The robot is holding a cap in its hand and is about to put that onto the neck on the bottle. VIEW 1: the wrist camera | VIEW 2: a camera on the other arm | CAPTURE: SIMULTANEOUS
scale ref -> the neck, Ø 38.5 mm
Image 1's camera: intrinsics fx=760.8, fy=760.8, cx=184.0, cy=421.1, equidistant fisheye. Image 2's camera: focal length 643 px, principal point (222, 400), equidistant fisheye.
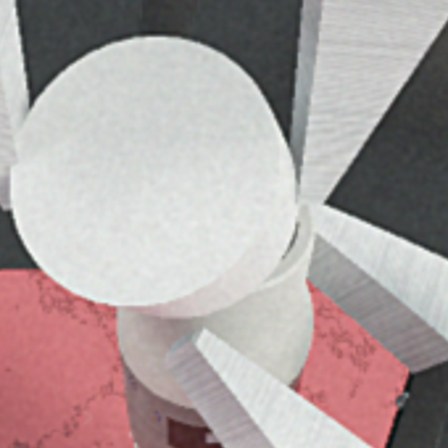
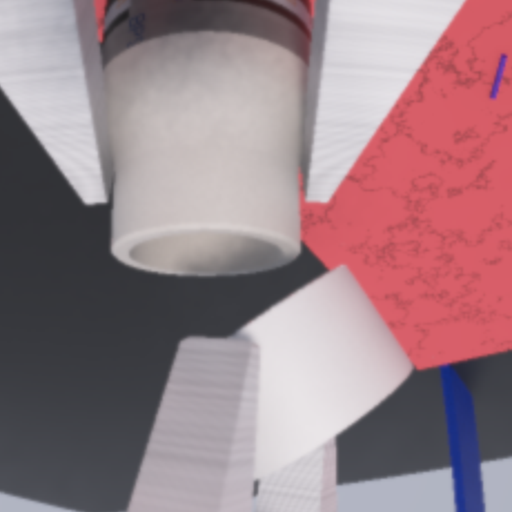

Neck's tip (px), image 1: (221, 218)
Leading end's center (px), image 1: (180, 200)
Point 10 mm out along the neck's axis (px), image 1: (224, 184)
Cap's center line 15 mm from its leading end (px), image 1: (155, 180)
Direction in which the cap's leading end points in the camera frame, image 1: [0.26, -0.06, 0.96]
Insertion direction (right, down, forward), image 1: [0.00, 0.47, 0.88]
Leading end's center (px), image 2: (258, 324)
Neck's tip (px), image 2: (206, 255)
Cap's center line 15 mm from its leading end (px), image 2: (299, 383)
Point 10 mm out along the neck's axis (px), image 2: (205, 303)
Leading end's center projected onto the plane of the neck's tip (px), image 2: (258, 260)
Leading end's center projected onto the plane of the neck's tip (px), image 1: (180, 248)
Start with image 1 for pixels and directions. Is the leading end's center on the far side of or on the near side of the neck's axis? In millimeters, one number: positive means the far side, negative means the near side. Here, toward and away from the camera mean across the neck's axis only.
-8.5
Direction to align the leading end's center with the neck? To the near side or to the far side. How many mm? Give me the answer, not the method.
8.5 mm to the far side
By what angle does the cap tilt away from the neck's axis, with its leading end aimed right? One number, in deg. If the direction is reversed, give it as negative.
+14
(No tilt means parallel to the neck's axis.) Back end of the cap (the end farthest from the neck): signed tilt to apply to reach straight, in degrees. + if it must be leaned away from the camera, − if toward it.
32°
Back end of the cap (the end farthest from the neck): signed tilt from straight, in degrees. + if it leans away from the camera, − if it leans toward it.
-32°
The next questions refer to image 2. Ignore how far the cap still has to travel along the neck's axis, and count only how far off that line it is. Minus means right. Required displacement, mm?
10.8 mm
